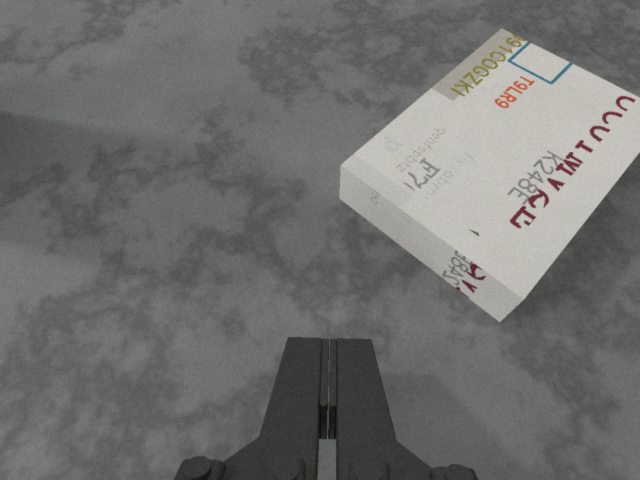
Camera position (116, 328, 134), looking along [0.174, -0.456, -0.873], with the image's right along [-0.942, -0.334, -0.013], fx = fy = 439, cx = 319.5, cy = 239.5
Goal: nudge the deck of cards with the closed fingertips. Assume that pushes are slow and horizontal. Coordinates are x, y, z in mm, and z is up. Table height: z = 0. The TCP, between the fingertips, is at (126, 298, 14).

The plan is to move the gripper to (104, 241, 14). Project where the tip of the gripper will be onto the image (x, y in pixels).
(449, 210)

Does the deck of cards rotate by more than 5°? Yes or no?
No

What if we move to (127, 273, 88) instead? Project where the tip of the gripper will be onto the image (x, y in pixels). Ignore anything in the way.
(379, 76)

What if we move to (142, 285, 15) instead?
(290, 295)
